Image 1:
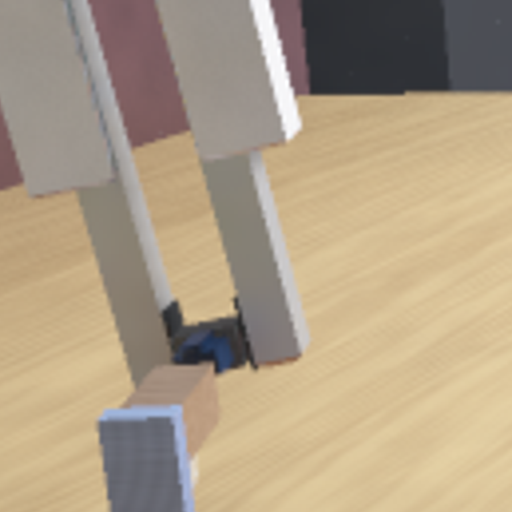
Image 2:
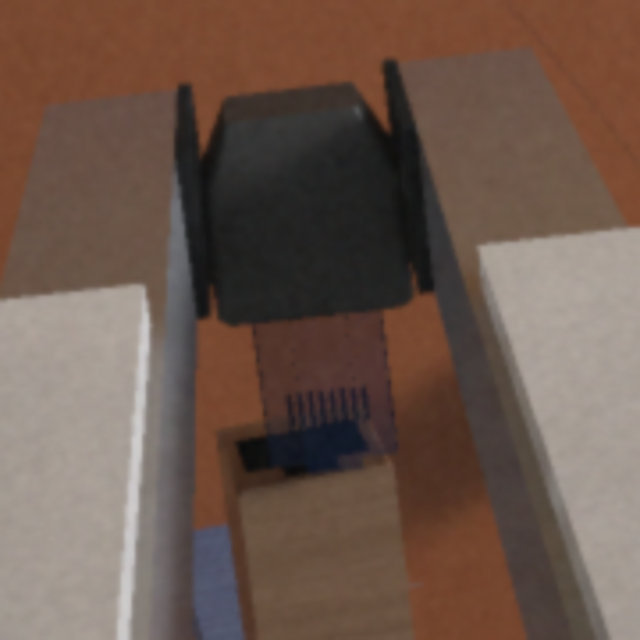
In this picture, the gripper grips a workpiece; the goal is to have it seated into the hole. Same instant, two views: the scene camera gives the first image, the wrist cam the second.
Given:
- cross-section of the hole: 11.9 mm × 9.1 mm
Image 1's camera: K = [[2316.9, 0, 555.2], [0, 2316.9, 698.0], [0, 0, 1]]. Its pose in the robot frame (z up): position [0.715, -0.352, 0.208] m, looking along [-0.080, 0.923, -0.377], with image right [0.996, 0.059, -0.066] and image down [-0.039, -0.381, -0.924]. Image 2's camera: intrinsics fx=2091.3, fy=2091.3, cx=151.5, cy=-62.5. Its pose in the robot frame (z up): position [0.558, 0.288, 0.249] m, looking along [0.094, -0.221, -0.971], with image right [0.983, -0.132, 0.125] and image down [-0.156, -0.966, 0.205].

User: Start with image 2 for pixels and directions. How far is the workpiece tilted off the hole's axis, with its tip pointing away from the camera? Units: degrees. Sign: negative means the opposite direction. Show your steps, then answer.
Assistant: If it were straight, the workpiece would be seen about 63° from end-on
It's seen about 63° from end-on
Its tail end leans 63 - 63 = 0°
Answer: 0

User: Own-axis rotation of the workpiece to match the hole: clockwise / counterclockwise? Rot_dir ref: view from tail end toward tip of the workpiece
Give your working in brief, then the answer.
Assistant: Across its tip, its midline runs from [269, 452] to [395, 438]
Matched to the hole, that would run from [270, 457] to [394, 434]
So it's rolled about 9° clockwise
Answer: counterclockwise

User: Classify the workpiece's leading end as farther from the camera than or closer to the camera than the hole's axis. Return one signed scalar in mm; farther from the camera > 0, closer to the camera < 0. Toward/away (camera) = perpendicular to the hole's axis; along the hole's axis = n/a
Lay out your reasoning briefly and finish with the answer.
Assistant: Image 2: tip at [332, 445], hole at [301, 445]
Image 1: tip at [196, 367], hole at [188, 392]
Let g be the gap along the axis, d the offset away from image 2's camera, and s the offset to the right in image 2
s ≈ 2.9 mm
In image 2 it looks -0.3 mm out along the axis: 0.89 g + 0.45 d = -0.3
In image 1 it looks -2.3 mm across the axis (right is positive): 0.79 d + 0.62 s = -2.3
Solving: g = 2.3 mm, d = -5.2 mm
Answer: -5.2
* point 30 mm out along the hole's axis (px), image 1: [212, 362]
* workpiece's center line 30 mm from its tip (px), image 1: [219, 338]
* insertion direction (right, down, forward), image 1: [-0.06, 0.38, -0.92]
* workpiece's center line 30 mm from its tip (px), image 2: [294, 136]
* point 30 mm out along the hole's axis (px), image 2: [263, 145]
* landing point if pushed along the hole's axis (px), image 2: [335, 468]
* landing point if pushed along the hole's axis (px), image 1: [194, 369]
